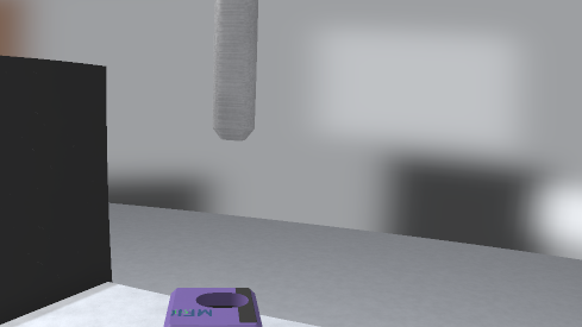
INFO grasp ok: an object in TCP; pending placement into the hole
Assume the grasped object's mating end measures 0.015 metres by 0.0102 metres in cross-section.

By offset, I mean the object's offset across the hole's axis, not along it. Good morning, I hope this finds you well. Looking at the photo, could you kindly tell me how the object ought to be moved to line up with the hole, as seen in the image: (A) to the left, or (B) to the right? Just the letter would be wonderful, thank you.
A
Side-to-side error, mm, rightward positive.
4 mm
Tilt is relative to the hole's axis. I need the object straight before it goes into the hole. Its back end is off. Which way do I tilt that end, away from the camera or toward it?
Away from the camera.
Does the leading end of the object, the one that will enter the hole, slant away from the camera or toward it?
away
